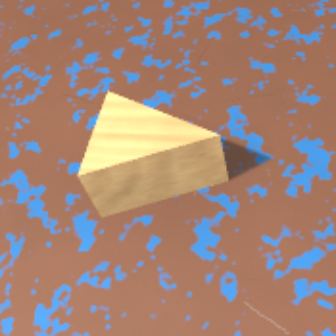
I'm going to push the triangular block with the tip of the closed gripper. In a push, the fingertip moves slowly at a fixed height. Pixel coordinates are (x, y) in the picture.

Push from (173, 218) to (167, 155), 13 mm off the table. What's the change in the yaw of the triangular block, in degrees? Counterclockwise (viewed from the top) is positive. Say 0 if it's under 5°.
34
